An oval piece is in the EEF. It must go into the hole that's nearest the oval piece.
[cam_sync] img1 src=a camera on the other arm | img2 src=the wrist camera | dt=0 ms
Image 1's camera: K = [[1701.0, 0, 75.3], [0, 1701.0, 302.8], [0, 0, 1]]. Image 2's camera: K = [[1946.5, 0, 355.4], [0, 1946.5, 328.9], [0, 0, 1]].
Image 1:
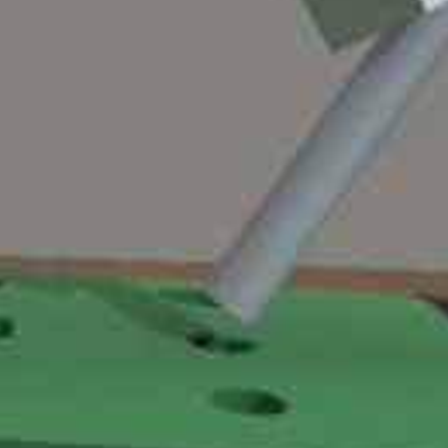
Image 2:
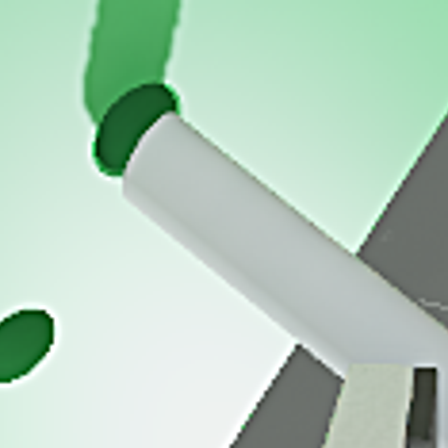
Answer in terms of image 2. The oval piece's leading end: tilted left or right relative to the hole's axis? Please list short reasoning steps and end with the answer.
Leading end at [150, 156]
30 mm back along its center line: [354, 321]
If it were straight, that would be at [237, 341]
The difference has a component of 117.1 px right
At about 9.77 px/mm, that's 117.1 / 9.77 = 12.0 mm
Its back end leans asin(12.0 / 30) = 24° that way, so its leading end points left
Final answer: left

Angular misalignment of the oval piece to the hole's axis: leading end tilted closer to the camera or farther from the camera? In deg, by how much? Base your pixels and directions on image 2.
closer, 21°

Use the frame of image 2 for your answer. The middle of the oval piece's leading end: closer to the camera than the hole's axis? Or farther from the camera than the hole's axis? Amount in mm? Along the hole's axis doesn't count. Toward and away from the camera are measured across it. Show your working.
Image 2: leading end at [150, 156], hole at [136, 130]
Image 1: leading end at [226, 306], hole at [221, 342]
Let g be the gap along the axis, d the offset away from image 2's camera, and s the offset to the right in image 2
s ≈ 0.1 mm
In image 2 it looks 3.2 mm out along the axis: 0.66 g + 0.75 d = 3.2
In image 1 it looks 4.7 mm out along the axis: 0.98 g - 0.12 d + 0.15 s = 4.7
Solving: g = 4.8 mm, d = 0.1 mm
Final answer: farther, 0.1 mm

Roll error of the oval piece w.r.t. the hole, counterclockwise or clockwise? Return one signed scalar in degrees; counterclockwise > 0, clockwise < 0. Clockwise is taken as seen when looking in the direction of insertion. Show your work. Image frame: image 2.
Across its leading end, its midline runs from [133, 198] to [168, 113]
Matched to the hole, that would run from [128, 200] to [172, 112]
So it's rolled about 8° counterclockwise
Final answer: 8
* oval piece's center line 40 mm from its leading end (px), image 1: [404, 53]
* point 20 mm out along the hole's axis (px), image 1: [234, 191]
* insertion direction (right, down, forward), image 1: [-0.07, 0.98, 0.18]
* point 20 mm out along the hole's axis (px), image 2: [191, 246]
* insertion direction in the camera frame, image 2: [-0.36, -0.67, 0.65]
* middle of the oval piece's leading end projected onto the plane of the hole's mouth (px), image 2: [138, 130]
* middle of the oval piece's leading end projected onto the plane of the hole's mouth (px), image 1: [223, 342]
